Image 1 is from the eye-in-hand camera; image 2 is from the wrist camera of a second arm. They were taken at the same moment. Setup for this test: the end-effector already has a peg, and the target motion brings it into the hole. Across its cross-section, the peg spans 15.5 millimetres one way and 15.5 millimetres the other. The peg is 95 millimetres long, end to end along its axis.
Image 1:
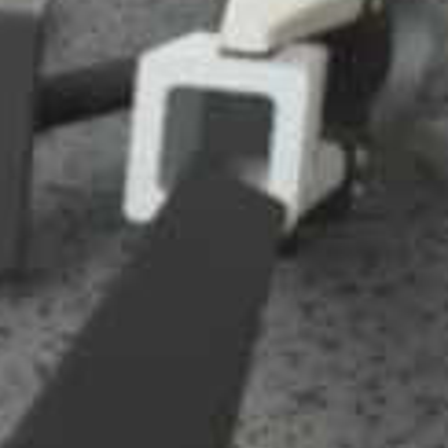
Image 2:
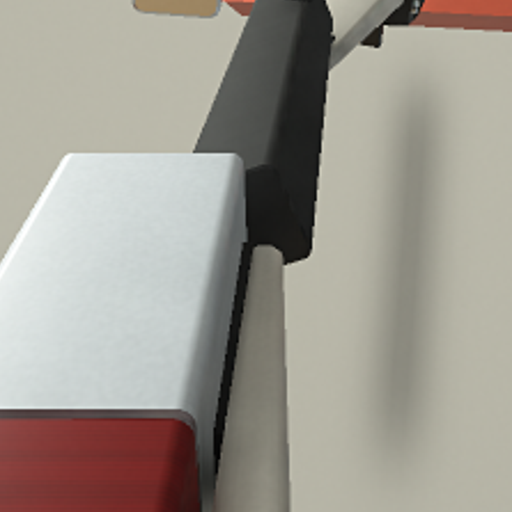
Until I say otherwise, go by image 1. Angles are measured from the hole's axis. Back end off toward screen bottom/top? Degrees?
Toward screen bottom, 3°
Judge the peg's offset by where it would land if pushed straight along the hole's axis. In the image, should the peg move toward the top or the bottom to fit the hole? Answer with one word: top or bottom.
top
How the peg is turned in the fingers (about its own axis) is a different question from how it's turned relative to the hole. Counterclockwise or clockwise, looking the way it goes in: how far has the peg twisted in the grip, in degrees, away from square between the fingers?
clockwise, 26 degrees
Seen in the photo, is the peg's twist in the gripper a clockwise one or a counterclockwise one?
It's a clockwise twist.
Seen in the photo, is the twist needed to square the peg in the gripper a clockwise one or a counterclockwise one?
It's a counterclockwise twist.
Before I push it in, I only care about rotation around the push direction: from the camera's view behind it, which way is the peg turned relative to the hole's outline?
Clockwise
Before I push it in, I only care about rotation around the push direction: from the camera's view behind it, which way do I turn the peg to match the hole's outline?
Counterclockwise
